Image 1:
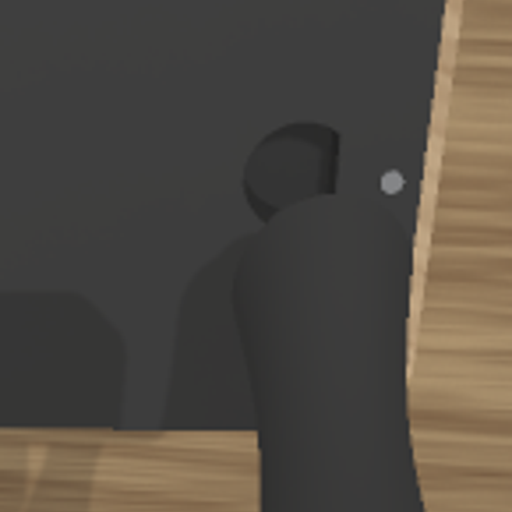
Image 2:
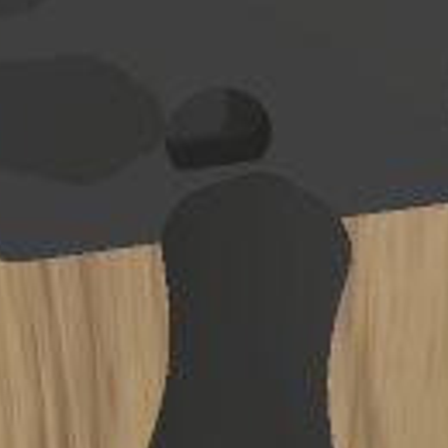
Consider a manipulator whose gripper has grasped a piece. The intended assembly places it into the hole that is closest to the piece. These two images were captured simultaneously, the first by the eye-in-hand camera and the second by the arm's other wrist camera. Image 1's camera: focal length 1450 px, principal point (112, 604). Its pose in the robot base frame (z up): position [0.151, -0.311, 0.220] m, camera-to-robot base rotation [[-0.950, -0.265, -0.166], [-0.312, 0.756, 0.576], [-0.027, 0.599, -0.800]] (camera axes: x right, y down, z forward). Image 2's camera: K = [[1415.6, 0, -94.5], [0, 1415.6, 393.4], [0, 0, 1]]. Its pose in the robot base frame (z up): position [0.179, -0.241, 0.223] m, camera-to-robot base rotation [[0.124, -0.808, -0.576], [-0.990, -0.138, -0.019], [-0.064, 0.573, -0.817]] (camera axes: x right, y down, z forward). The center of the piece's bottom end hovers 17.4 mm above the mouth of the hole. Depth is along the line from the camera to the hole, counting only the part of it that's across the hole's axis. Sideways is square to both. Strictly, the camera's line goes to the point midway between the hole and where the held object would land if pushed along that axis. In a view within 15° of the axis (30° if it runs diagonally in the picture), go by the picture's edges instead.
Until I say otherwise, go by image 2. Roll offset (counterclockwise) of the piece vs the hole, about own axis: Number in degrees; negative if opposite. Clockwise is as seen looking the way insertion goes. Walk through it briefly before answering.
Across its tip, its midline runs from (207, 207) to (306, 228)
Matched to the hole, that would run from (206, 221) to (308, 214)
So it's rolled about 18° clockwise
=> -18
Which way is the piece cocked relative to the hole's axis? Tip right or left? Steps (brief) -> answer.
Tip at (256, 218)
30 mm back along its center line: (244, 413)
If it were straight, that would be at (315, 418)
The difference has a component of 66.9 px left
At about 14.59 px/mm, that's 66.9 / 14.59 = 4.6 mm
Its back end leans asin(4.6 / 30) = 9° that way, so its tip points right
=> Right
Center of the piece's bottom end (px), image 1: (318, 242)
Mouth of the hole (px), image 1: (301, 180)
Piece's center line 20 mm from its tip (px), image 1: (329, 398)
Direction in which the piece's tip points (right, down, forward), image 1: [0.06, -0.72, 0.69]
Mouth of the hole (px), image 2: (217, 137)
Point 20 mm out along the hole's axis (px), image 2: (244, 236)
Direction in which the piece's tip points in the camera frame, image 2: [0.23, -0.56, 0.80]
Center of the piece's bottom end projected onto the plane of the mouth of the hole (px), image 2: (232, 134)
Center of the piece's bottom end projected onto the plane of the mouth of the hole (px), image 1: (301, 164)
